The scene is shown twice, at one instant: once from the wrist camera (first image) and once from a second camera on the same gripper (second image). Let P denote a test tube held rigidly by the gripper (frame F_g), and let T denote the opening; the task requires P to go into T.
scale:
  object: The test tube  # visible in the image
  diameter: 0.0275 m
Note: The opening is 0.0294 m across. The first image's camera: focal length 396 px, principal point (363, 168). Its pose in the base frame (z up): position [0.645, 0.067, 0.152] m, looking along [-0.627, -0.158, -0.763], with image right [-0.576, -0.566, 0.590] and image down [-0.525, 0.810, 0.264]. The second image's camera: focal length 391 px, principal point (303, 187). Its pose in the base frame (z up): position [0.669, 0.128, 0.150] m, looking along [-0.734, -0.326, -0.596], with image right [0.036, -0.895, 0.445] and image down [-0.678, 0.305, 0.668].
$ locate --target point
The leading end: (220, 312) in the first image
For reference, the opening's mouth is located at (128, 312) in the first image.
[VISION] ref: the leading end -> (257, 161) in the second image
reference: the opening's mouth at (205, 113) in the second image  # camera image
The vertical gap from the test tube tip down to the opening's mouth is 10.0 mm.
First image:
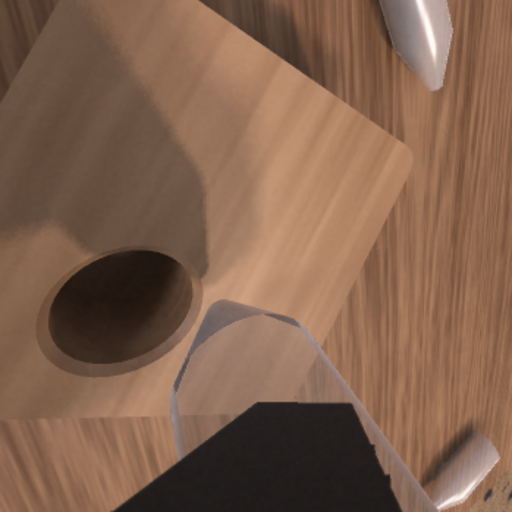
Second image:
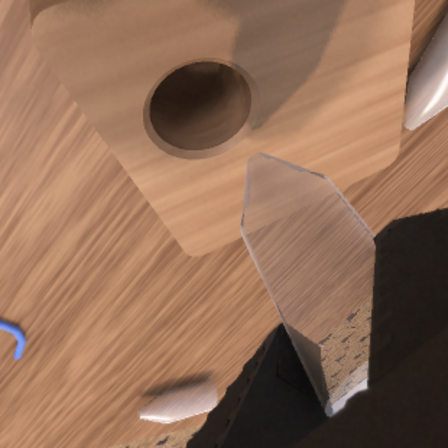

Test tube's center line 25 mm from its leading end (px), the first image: (250, 381)
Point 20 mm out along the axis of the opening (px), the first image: (142, 367)
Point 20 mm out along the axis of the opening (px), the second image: (228, 157)
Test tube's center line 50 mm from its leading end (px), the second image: (338, 290)
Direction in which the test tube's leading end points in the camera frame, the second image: [-0.43, -0.60, 0.67]
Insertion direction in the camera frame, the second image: [-0.44, -0.67, 0.60]
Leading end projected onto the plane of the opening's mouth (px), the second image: (246, 141)
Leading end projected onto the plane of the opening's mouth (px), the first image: (208, 291)

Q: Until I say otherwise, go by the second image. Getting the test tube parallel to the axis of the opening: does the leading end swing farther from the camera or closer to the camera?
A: Closer

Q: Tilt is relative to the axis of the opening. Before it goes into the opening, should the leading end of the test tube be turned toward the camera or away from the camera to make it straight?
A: toward

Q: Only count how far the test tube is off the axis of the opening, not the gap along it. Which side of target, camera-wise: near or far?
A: Far.

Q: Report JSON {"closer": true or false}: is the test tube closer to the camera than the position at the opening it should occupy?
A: {"closer": false}

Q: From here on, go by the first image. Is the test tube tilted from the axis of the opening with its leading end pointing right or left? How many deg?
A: Right, 4°
